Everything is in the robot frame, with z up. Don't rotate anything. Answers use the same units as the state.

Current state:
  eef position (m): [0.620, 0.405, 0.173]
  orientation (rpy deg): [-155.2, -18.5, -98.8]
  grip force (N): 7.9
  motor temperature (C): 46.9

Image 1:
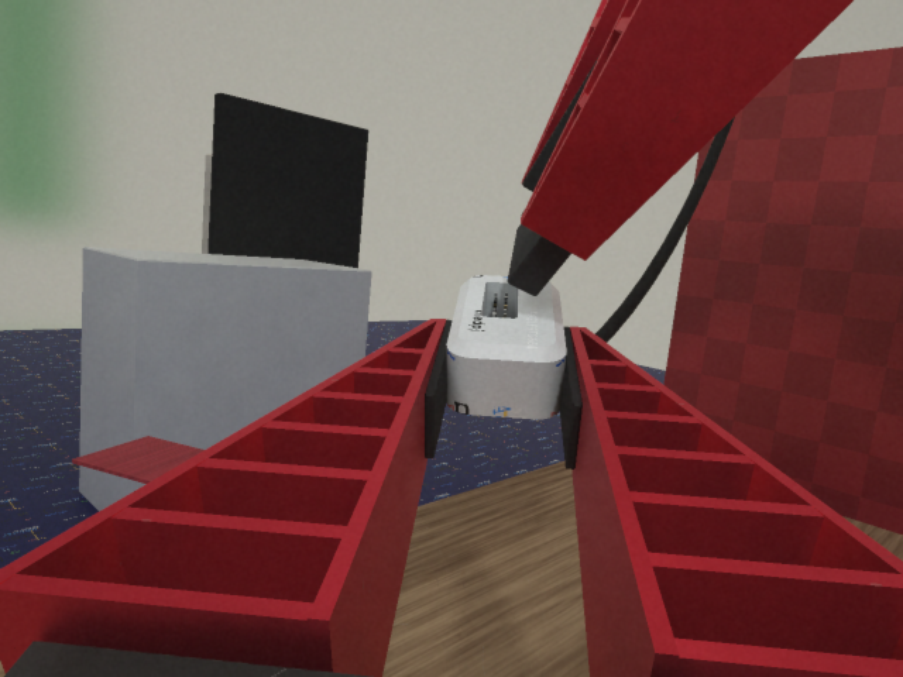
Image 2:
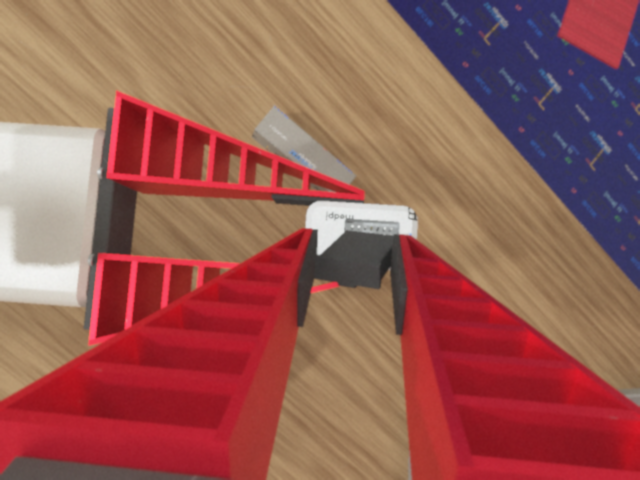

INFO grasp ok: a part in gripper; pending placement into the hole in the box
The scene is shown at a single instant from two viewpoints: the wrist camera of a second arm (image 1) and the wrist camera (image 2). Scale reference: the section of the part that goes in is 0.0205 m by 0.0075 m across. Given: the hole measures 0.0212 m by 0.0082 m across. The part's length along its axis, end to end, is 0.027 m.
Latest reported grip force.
7.9 N
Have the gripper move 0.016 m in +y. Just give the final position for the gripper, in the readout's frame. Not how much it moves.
[0.620, 0.421, 0.173]
